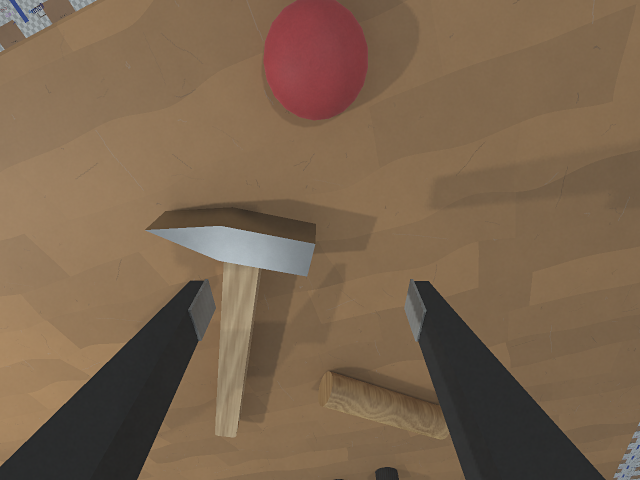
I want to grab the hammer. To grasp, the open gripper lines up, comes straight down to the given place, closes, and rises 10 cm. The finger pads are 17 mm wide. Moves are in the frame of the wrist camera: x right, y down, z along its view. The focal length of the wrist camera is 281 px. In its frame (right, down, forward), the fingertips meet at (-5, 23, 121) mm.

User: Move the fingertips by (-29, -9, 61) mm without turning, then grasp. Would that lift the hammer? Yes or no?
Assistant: Yes

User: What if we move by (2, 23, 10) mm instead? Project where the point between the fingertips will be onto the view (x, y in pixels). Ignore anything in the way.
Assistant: (314, 337)

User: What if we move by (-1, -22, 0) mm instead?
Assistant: (307, 243)

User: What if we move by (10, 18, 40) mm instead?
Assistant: (329, 312)

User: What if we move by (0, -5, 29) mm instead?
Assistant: (311, 274)

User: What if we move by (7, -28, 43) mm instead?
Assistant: (323, 232)

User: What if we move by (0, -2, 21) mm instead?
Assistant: (310, 281)
